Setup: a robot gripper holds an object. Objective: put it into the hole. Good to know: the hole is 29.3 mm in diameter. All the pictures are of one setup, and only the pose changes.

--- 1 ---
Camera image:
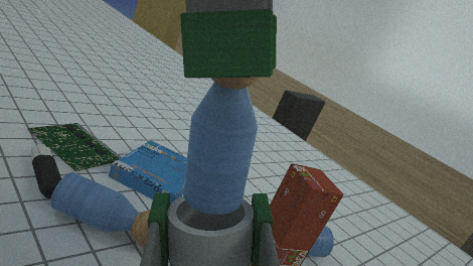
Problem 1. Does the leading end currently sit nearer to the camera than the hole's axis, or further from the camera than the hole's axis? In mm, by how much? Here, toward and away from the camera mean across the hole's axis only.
Further, 2.4 mm

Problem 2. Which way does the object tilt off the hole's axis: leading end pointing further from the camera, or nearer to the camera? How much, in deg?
Further, 8.1°
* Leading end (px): (212, 195)
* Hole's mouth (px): (210, 210)

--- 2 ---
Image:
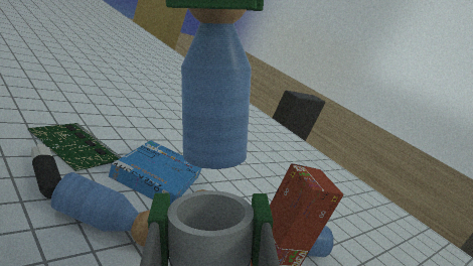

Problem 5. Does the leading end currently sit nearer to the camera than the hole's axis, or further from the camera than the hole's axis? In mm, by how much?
Further, 0.1 mm

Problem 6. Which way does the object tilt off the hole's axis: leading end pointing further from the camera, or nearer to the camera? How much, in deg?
Further, 0.5°
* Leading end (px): (214, 156)
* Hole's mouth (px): (210, 210)
